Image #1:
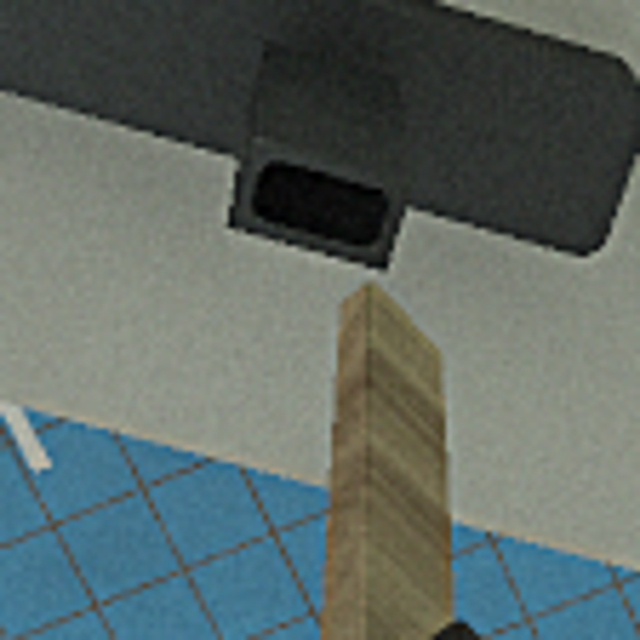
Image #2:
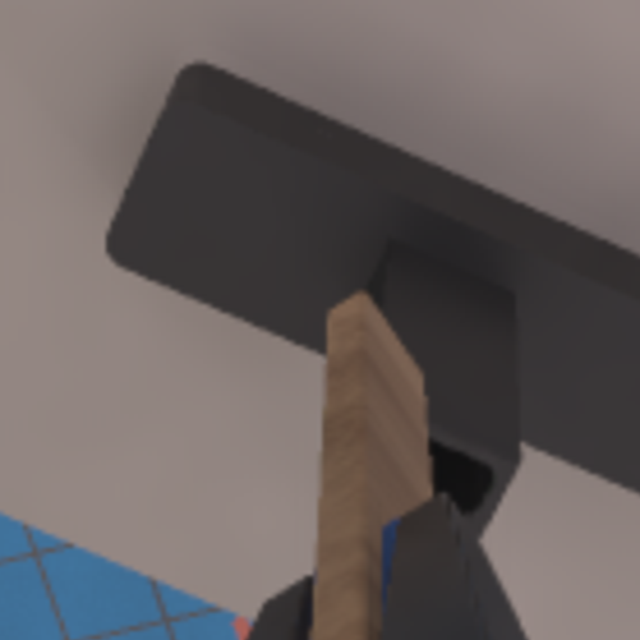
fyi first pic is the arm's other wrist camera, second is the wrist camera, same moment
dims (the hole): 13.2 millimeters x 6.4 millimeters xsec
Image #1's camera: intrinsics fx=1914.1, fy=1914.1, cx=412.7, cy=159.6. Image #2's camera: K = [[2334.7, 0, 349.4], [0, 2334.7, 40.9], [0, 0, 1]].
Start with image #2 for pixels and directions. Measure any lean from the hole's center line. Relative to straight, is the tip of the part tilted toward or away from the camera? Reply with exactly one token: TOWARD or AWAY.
AWAY

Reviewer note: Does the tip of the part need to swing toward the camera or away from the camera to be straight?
The tip needs to swing 6° toward the camera.
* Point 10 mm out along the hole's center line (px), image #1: [320, 237]
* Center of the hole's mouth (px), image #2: [427, 470]
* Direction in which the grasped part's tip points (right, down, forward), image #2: [0.01, -0.18, 0.98]
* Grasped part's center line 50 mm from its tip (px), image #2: [378, 543]
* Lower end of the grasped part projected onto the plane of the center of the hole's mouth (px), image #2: [376, 345]
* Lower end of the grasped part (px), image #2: [375, 347]

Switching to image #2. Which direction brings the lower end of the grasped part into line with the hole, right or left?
Right

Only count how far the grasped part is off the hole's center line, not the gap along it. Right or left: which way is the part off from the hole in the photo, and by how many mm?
Left, 6.2 mm
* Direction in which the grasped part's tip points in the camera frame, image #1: [-0.01, -0.37, 0.93]

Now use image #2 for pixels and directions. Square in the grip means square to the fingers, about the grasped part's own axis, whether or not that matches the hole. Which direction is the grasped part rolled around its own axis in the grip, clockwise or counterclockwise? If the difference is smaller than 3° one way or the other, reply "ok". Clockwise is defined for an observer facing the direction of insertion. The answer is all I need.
ok

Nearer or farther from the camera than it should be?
nearer

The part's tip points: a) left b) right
a

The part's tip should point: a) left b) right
b
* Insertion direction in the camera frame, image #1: [-0.04, -0.27, 0.96]
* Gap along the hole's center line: 0.7 mm
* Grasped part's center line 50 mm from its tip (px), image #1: [390, 629]
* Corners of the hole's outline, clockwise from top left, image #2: [382, 419], [499, 470], [472, 521], [356, 470]
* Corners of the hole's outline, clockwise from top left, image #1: [266, 158], [393, 195], [375, 253], [248, 217]
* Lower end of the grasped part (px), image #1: [391, 331]
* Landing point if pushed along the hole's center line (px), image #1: [391, 329]
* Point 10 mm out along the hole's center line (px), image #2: [425, 517]
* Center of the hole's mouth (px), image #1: [320, 206]

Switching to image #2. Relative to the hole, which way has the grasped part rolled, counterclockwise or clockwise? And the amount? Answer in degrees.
Clockwise, 32°

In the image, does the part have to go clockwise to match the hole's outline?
No.
